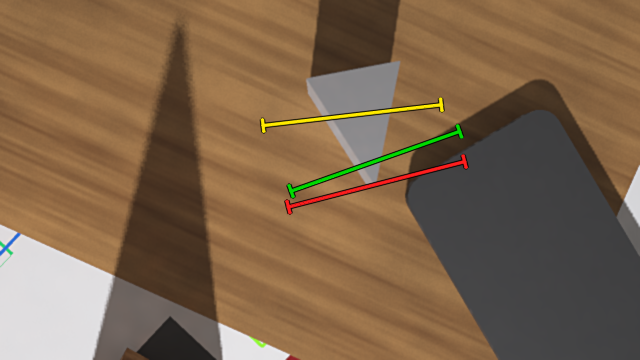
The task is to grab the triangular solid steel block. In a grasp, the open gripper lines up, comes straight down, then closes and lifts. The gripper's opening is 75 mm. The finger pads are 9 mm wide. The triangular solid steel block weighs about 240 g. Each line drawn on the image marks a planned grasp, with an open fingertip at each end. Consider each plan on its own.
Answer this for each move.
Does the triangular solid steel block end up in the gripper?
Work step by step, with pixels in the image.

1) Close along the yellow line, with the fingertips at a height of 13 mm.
Open fingertips: [263, 125] and [441, 104]
Way in: clear.
The fingers overlap it by 25 mm from their tips.
Width at the pads: 27 mm
Once gripped, the pads press on it about 20° from head-on.
Weight: about 240 g
Center of mass: [357, 114], 1 mm horizontally from the middle of where it's gripped
The pads can hold that.
Answer: Yes.

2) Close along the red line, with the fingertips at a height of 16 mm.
Open fingertips: [288, 207] and [464, 161]
Way in: clear.
The fingers overlap it by 22 mm from their tips.
Width at the pads: 3 mm
Once gripped, the pads press on it about 20° from head-on.
Weight: about 240 g
Center of mass: [357, 114], 27 mm horizontally from the middle of where it's gripped
The pads can hold that.
Answer: Yes.
